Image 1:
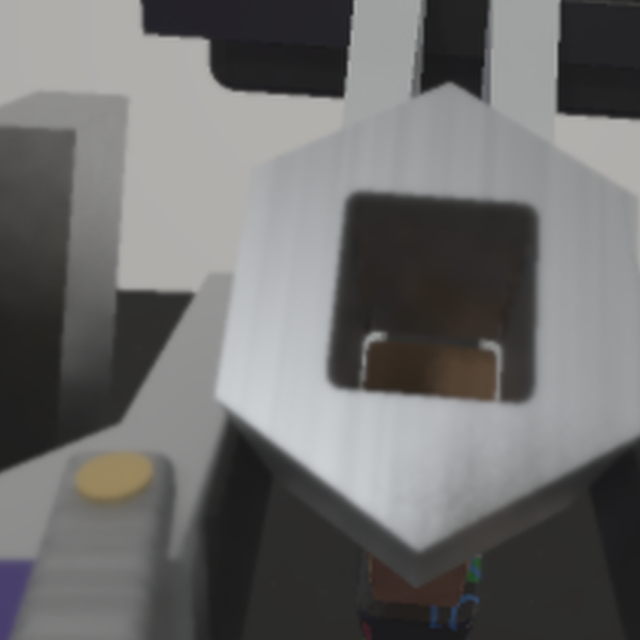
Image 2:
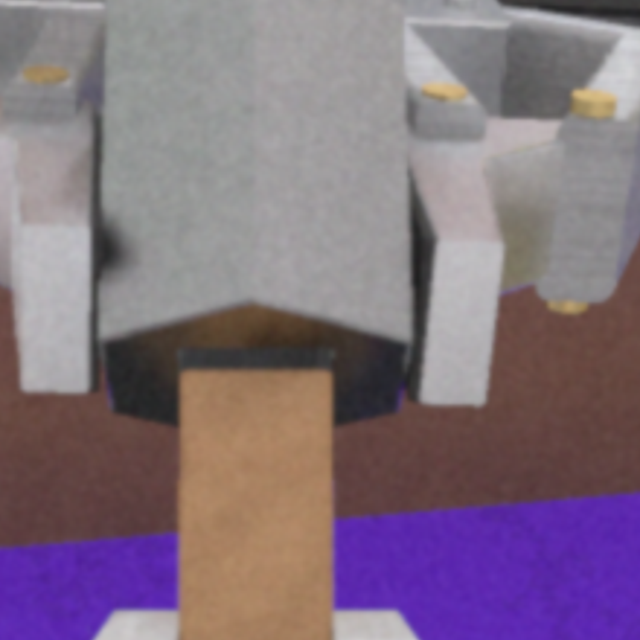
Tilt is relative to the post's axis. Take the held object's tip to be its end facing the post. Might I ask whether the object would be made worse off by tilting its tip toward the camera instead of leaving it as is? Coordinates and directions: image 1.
No
